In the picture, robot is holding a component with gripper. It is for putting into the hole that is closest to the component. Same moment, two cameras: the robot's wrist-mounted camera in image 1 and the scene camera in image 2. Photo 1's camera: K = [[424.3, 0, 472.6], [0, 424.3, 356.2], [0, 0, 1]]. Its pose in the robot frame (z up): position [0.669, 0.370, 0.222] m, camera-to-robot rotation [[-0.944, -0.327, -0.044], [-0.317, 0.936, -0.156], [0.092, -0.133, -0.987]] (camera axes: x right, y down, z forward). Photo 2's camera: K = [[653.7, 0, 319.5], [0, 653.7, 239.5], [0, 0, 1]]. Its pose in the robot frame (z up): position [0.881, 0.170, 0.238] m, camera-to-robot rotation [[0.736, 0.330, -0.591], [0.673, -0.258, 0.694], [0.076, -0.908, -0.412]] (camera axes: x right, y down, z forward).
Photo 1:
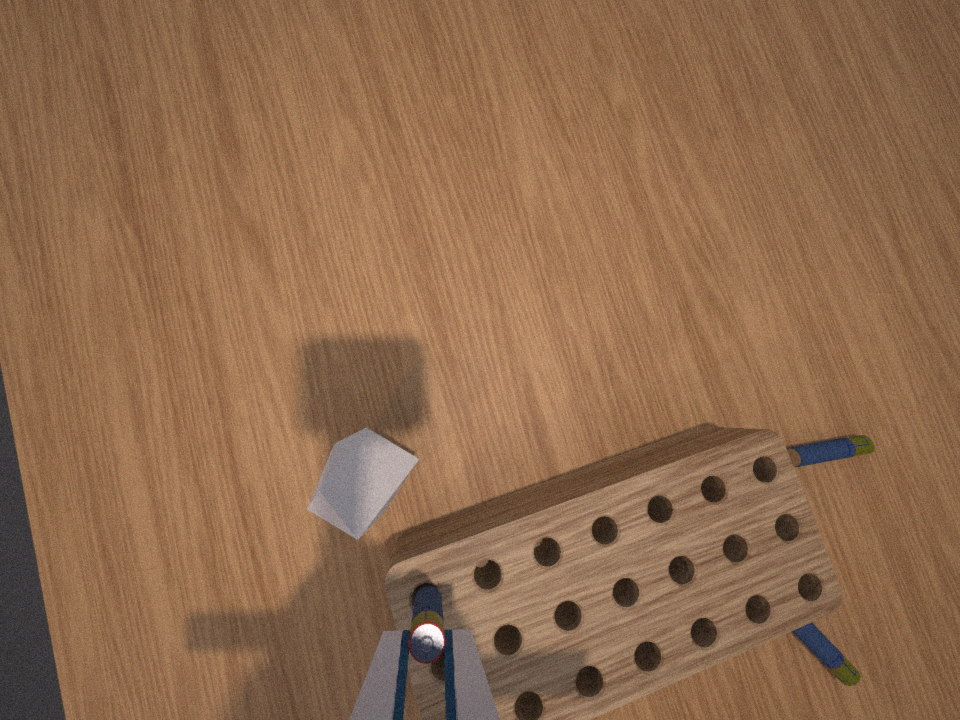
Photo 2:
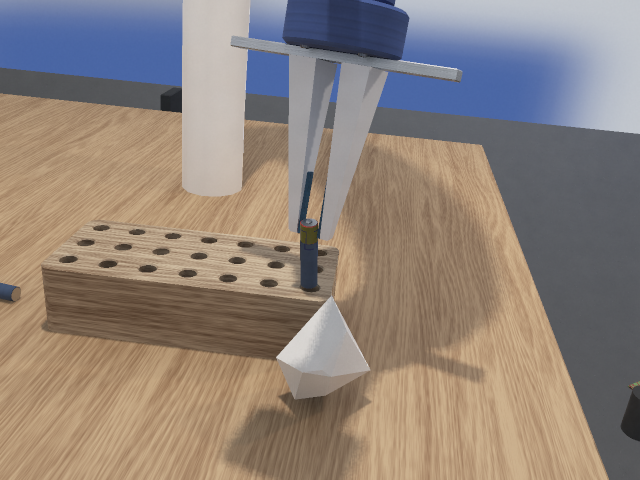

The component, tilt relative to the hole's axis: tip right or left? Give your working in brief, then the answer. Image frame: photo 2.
Tip at [308, 283]
30 mm back along its center line: [309, 242]
If it were straight, that would be at [312, 239]
The difference has a component of 3.0 px left
At about 1.68 px/mm, that's 3.0 / 1.68 = 1.8 mm
Its rear end leans asin(1.8 / 30) = 3° that way, so its tip points right
Answer: right
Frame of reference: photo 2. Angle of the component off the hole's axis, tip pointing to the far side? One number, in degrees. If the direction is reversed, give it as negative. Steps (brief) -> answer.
Tip at [308, 283]
30 mm back along its center line: [309, 242]
If it were straight, that would be at [312, 239]
The difference has a component of 2.9 px to the near side
At about 0.7 px/mm, that's 2.9 / 0.7 = 4.1 mm
Its rear end leans asin(4.1 / 30) = 8° that way, so its tip points to the far side
Answer: 8
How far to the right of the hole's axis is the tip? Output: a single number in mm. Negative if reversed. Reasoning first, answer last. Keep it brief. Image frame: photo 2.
Tip at [308, 283], hole at [310, 287]
Gap along the axis ≈ 1.9 mm
Pushed straight in, it lands at [308, 286]
Its miss has a component of 1.5 px left
Scale that way ≈ 1.62 px/mm
Offset = 1.5 / 1.62 = 0.9 mm
Answer: -0.9
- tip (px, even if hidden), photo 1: [428, 601]
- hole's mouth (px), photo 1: [425, 599]
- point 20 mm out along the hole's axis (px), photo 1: [424, 624]
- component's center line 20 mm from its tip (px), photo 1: [427, 617]
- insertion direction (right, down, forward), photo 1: [-0.09, 0.13, 0.99]
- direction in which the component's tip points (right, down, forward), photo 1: [-0.09, 0.28, 0.96]
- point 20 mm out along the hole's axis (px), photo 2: [312, 258]
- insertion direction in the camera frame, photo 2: [-0.08, 0.91, 0.41]
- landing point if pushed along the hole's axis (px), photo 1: [428, 598]
